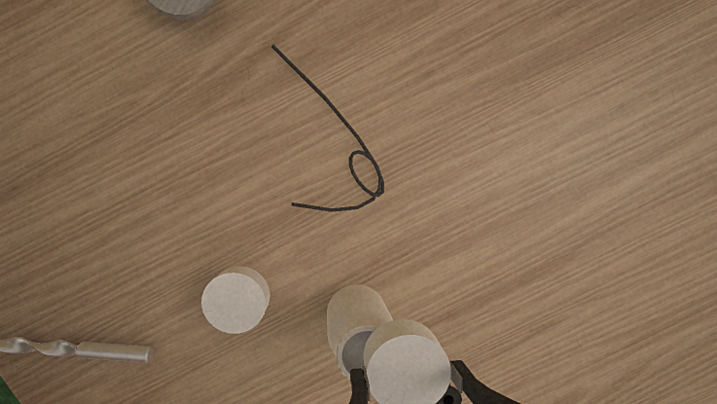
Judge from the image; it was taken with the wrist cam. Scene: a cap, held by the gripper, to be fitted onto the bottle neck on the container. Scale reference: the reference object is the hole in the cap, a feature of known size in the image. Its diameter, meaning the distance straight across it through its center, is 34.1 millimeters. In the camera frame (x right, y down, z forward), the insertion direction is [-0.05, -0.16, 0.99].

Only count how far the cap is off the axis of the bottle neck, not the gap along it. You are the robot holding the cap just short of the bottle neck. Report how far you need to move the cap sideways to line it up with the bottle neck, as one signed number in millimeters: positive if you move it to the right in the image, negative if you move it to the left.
-16.2 mm

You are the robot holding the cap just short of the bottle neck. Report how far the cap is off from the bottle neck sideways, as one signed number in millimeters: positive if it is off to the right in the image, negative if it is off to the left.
+16.2 mm

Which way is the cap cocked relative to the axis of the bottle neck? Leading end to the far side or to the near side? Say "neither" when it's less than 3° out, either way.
neither

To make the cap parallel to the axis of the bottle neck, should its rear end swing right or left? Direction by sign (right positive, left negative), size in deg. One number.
2

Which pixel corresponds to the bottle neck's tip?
[367, 355]

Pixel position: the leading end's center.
[401, 355]

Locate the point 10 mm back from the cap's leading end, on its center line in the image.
[405, 365]

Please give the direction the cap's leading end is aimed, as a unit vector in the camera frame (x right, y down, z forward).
[-0.02, -0.18, 0.98]

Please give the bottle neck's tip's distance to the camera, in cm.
19.7 cm

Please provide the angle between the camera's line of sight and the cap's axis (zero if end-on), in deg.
28

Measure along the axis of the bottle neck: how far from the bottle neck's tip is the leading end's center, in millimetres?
2.0 mm

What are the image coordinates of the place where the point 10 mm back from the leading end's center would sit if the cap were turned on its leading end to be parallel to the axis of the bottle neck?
[405, 364]

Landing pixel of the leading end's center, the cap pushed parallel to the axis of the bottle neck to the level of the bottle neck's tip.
[400, 353]
